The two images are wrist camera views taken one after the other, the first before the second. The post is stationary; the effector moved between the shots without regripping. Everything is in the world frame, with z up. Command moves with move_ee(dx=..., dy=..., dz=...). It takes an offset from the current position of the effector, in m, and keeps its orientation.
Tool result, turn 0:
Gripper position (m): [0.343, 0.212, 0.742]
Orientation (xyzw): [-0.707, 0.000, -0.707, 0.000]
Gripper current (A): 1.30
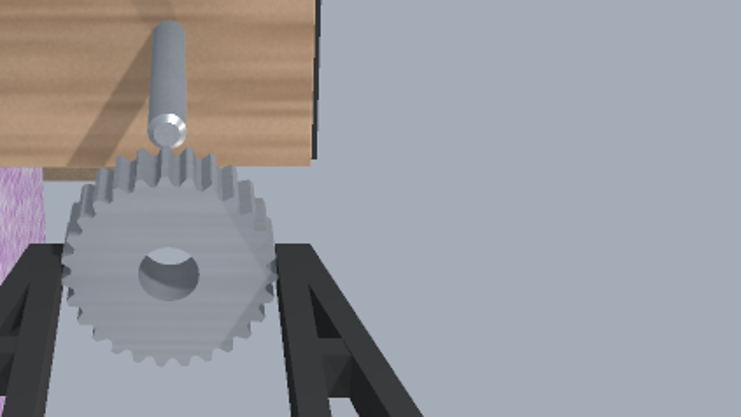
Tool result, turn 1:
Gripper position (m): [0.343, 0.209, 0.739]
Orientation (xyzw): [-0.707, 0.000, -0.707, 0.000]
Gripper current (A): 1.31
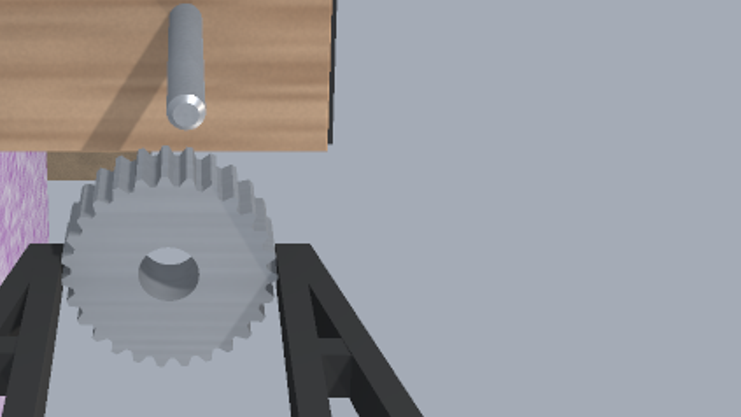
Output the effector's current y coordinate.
0.209
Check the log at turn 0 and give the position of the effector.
[0.343, 0.212, 0.742]
